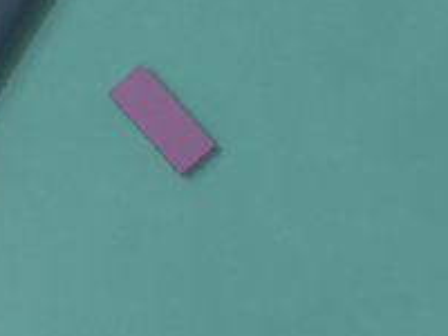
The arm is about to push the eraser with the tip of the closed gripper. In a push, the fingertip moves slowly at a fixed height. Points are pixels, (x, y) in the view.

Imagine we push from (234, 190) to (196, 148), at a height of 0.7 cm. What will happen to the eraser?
It slides along with almost no turn.
